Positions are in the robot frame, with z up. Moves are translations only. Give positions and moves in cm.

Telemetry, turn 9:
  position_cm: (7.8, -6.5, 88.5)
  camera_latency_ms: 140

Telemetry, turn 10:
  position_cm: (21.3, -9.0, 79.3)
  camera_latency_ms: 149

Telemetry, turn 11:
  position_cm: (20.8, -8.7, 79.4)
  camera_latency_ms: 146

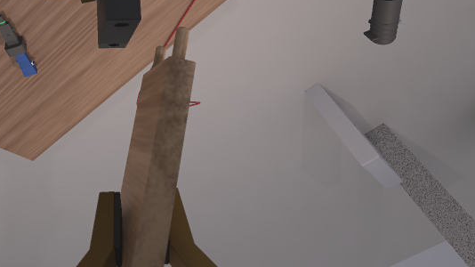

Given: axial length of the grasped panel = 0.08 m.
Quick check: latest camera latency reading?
146 ms
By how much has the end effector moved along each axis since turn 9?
(13.0, -2.2, -9.1)
